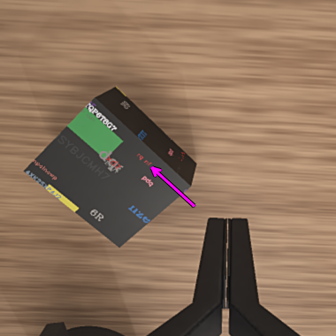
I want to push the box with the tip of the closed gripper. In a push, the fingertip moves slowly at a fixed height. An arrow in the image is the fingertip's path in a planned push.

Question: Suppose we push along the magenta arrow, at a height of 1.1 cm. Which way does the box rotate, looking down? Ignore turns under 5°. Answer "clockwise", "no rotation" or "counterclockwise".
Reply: counterclockwise
